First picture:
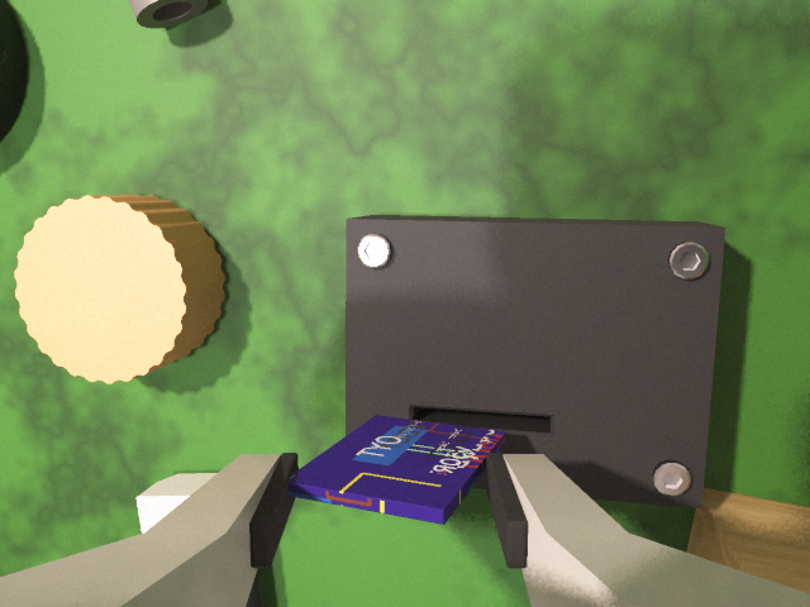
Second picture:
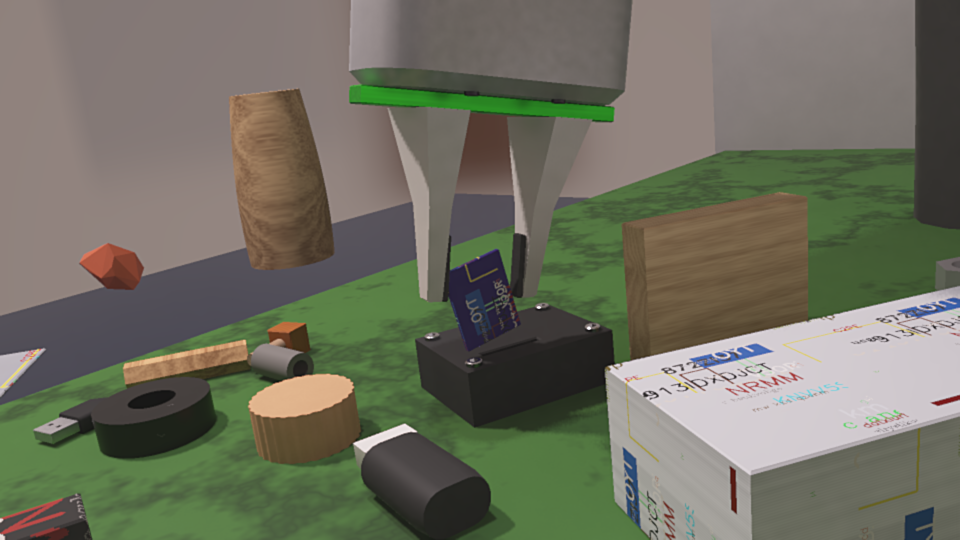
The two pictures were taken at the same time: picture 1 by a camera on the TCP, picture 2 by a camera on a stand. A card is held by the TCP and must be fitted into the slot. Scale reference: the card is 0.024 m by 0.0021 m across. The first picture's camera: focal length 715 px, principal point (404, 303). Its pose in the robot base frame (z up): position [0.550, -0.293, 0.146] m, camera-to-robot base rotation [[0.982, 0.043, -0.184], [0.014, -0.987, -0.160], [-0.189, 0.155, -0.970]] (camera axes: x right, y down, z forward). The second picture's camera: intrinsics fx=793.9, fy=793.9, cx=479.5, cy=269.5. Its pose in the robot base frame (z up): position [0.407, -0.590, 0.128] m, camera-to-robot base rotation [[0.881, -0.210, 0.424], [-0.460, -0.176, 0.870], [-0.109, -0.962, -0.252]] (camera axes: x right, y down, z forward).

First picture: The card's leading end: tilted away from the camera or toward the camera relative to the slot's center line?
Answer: toward

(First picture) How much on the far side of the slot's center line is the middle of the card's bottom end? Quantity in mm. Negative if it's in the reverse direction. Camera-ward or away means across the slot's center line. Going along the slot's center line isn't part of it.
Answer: 2.1

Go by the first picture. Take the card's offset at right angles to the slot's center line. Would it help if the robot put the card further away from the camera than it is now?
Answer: No

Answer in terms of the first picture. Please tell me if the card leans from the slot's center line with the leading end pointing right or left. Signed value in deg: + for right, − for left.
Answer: 11

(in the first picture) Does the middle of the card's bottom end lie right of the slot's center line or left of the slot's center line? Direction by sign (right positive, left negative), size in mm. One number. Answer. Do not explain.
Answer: -6.4

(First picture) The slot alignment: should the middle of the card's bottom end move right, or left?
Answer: right
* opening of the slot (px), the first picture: (480, 421)
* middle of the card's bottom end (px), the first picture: (439, 428)
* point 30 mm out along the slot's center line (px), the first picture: (461, 488)
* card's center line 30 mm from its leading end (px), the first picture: (365, 496)
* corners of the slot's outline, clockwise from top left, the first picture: (412, 408), (551, 417), (550, 434), (412, 424)
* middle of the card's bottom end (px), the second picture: (494, 337)
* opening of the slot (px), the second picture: (510, 346)
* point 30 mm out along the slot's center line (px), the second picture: (502, 271)
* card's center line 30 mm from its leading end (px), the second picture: (471, 266)
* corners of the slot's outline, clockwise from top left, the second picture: (480, 353), (536, 337), (540, 339), (483, 355)
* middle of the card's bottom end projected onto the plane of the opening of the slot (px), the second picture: (495, 350)
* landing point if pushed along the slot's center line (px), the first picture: (443, 418)
